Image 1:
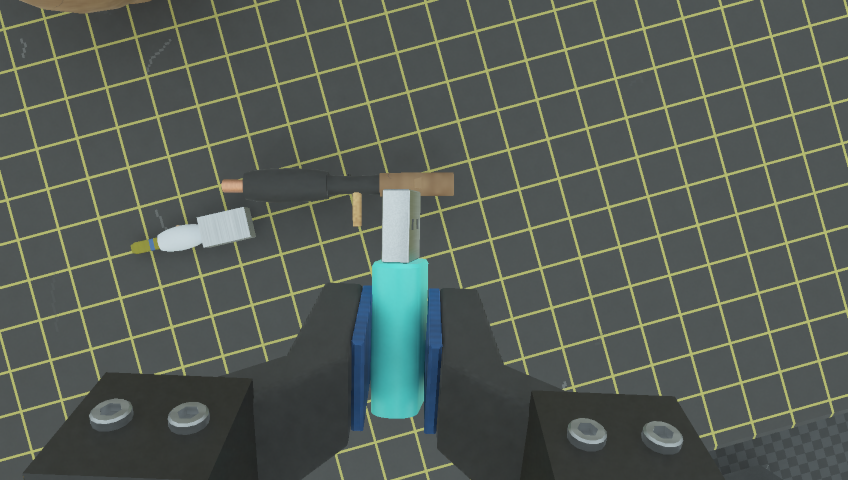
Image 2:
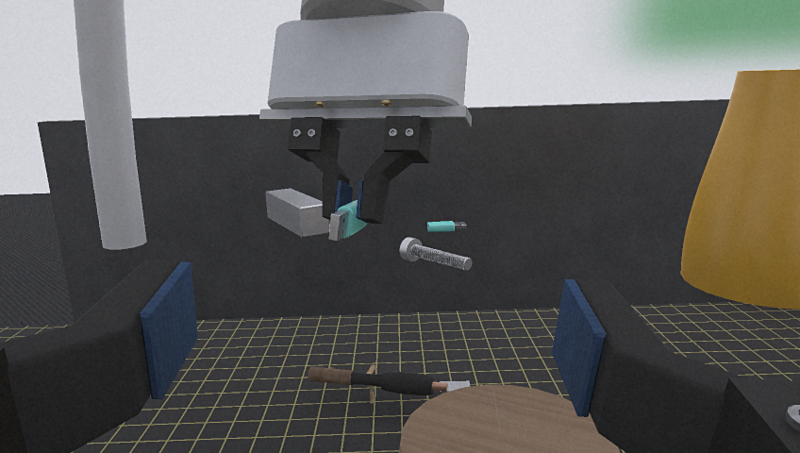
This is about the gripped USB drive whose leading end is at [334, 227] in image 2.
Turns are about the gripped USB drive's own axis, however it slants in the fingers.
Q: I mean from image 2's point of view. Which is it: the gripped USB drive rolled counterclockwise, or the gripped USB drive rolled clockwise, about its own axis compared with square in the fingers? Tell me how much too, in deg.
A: 9 degrees clockwise

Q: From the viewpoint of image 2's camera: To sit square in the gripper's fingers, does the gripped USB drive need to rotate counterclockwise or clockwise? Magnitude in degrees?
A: 9 degrees counterclockwise

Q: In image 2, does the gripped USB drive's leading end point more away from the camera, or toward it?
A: Toward
